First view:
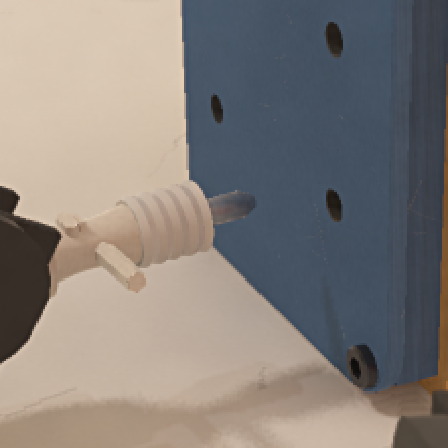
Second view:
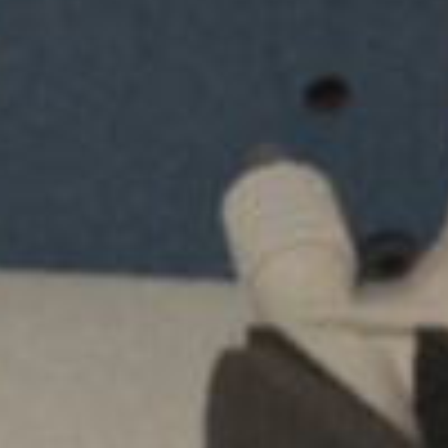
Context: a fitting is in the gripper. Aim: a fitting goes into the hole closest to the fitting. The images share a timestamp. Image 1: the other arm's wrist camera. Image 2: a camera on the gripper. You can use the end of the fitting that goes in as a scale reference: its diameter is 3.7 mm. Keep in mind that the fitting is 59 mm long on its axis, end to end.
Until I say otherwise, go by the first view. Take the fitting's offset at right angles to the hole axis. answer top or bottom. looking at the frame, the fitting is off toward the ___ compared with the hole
top
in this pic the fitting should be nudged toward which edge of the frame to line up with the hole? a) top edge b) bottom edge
b
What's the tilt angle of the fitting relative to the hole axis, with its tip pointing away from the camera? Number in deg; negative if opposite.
4
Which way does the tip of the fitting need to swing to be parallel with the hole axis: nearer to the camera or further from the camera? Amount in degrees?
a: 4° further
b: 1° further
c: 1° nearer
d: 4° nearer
d
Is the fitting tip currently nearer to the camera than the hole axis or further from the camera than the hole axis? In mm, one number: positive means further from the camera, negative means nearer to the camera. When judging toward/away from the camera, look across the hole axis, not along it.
6.6
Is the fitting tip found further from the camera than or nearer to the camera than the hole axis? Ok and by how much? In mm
further, 6.6 mm
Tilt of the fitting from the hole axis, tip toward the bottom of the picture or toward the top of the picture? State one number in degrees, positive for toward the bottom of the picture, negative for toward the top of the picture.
-2
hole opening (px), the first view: x=333, y=205
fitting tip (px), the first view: x=253, y=200
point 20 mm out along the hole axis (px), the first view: x=193, y=236
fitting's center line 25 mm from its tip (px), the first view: x=81, y=246
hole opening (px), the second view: x=326, y=95
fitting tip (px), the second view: x=260, y=148
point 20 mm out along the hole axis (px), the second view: x=358, y=227
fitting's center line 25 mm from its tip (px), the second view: x=316, y=334
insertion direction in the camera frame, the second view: [0.08, -0.62, 0.78]
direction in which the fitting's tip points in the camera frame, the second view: [0.00, -0.62, 0.78]
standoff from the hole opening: 8.3 mm
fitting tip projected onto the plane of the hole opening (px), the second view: x=251, y=97
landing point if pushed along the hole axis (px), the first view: x=309, y=188
